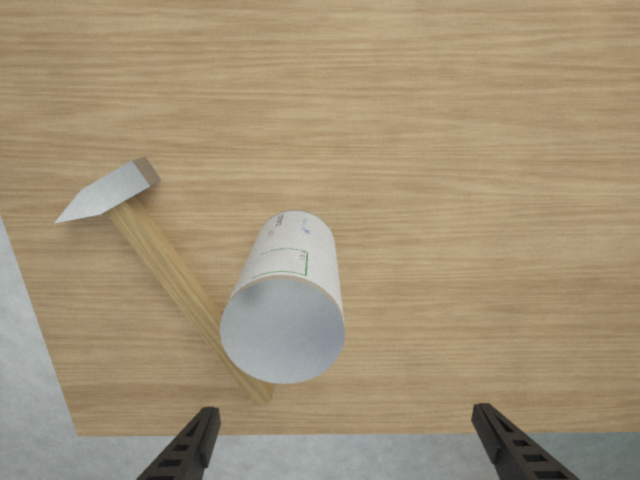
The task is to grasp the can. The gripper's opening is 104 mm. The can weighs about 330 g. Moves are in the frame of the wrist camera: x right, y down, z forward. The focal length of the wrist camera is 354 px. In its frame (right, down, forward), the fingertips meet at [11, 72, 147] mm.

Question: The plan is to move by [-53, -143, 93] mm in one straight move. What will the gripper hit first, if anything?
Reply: Nothing

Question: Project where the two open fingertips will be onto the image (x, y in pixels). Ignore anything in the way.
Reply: [180, 135] and [333, 133]

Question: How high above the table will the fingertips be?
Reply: 29 mm
